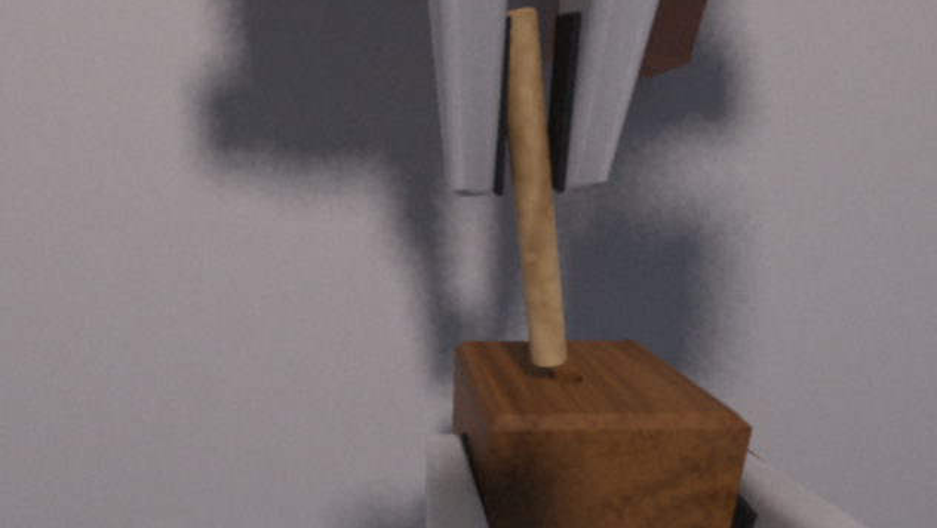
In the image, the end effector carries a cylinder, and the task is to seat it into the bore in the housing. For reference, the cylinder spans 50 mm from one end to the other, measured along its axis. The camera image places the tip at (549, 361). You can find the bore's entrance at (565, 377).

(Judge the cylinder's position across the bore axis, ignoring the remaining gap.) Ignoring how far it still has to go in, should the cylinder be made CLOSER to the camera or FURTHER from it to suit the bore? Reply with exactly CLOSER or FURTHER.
FURTHER
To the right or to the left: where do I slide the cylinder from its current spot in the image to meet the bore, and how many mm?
To the right, 3 mm
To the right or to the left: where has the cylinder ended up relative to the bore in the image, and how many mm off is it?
To the left, 3 mm
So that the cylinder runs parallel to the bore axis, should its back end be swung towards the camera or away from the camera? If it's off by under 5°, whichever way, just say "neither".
neither
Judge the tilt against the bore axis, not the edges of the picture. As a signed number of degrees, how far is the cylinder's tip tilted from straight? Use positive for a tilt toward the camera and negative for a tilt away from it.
-4°
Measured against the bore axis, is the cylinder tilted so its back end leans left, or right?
left
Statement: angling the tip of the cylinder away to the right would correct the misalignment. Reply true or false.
false
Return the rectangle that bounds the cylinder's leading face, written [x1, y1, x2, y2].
[531, 354, 567, 368]
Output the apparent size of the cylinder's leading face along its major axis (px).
36 px
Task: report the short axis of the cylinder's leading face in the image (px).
13 px
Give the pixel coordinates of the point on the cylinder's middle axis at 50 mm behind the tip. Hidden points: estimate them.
(515, 15)
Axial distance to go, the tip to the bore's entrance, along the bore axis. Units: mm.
4 mm
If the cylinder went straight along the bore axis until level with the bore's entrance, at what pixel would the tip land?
(546, 385)
